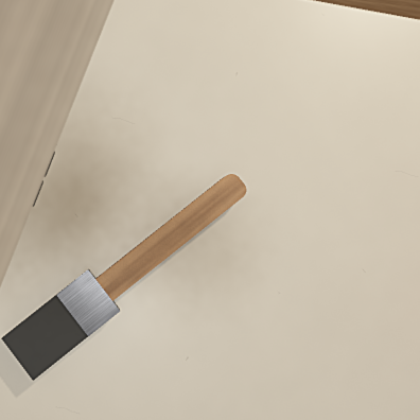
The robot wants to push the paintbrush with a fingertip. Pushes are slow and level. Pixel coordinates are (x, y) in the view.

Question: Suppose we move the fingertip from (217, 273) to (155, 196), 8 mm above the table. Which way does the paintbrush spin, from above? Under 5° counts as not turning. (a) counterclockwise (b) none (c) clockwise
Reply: a
